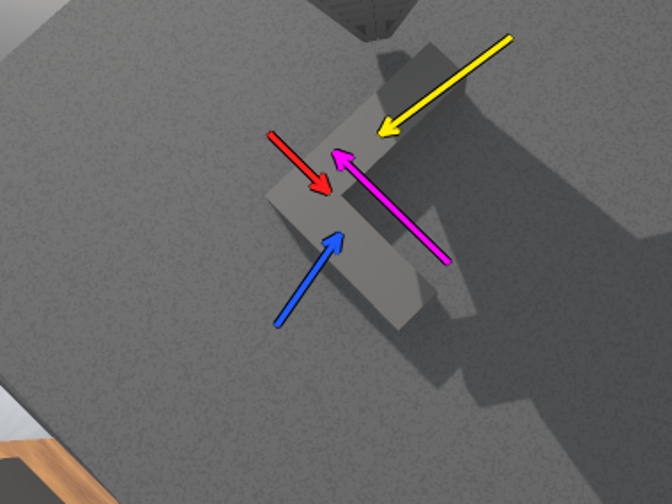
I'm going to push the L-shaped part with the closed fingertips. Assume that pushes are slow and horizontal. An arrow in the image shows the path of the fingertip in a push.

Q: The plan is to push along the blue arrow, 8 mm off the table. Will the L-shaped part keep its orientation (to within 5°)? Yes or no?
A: Yes
